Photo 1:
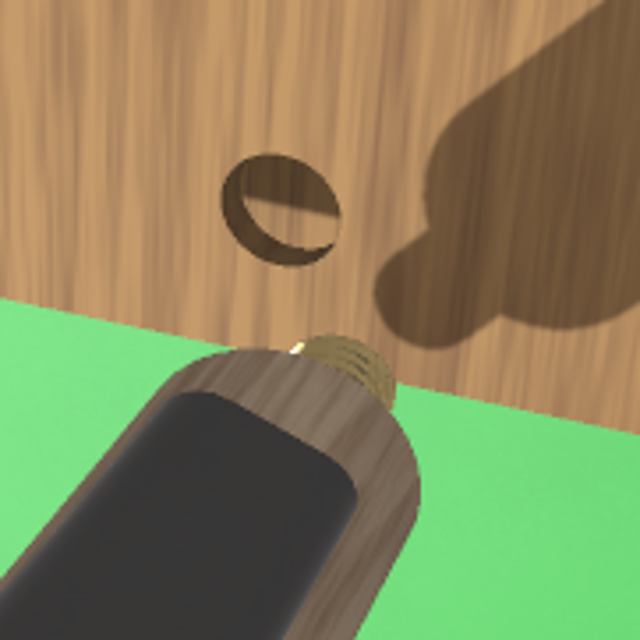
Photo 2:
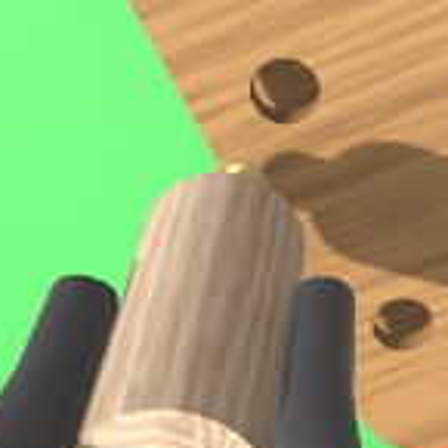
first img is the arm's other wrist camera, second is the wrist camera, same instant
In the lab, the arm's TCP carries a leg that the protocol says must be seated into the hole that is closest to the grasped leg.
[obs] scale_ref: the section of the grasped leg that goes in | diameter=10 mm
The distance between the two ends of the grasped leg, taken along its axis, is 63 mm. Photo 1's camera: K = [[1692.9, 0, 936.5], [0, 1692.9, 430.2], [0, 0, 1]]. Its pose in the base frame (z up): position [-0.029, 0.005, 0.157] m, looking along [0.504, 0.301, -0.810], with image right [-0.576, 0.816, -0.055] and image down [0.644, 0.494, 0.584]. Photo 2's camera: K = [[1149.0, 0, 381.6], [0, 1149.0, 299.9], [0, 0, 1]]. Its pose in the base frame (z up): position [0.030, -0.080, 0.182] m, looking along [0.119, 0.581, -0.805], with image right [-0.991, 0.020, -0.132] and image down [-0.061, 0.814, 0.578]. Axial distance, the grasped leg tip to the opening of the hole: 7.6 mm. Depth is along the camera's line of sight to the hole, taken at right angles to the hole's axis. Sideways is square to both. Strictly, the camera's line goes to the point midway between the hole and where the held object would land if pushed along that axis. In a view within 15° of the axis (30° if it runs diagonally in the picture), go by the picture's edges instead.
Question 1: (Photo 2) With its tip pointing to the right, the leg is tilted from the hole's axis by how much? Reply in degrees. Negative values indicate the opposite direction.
0

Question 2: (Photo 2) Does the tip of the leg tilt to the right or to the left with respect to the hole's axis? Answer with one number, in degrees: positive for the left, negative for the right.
0

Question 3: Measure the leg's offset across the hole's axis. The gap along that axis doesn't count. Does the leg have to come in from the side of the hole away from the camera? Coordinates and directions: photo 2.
Yes

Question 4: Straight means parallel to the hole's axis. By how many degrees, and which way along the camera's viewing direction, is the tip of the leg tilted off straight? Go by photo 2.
2° toward the camera

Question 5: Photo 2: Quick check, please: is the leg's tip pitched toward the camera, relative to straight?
Yes

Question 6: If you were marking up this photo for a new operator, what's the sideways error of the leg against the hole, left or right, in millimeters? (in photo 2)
Left, 4.0 mm

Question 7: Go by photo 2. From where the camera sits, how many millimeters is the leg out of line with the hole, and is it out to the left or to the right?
4.0 mm, to the left
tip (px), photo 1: (340, 383)
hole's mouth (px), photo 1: (281, 211)
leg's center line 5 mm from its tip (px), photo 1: (322, 410)
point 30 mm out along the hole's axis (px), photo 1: (128, 355)
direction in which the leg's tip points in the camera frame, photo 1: [0.00, -0.49, 0.87]
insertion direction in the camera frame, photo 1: [0.02, -0.46, 0.89]
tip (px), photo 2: (238, 189)
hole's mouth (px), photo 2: (285, 91)
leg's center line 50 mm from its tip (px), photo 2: (188, 405)
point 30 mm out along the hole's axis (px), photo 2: (269, 182)
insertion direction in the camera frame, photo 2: [-0.01, -0.53, 0.85]
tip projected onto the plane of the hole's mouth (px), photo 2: (242, 167)
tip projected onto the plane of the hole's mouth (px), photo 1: (368, 346)

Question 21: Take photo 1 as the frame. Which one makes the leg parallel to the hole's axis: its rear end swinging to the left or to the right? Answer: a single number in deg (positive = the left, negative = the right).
+2

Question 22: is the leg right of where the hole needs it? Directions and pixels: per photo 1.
yes

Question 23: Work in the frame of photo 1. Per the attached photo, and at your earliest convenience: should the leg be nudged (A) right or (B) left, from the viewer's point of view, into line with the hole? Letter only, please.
B
